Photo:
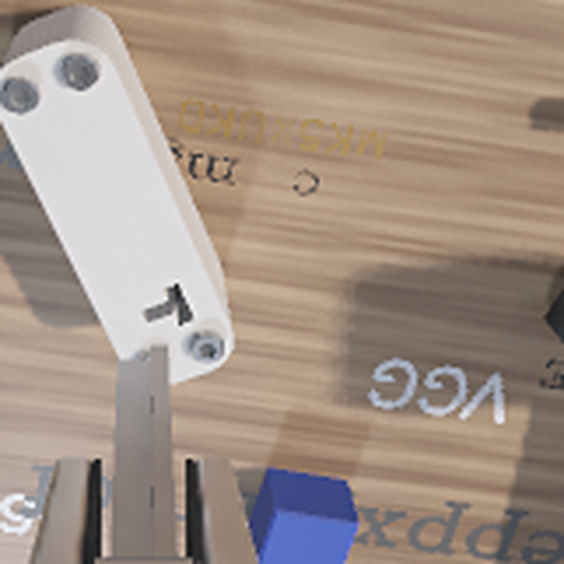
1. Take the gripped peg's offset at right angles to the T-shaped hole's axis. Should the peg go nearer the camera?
No
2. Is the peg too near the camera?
Yes
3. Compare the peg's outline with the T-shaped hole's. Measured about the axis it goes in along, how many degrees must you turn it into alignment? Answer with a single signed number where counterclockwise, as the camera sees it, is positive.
+22 degrees
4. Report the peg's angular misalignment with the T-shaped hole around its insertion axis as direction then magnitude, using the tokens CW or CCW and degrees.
CW 22
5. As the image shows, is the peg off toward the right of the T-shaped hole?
No
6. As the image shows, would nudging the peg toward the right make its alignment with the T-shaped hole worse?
No
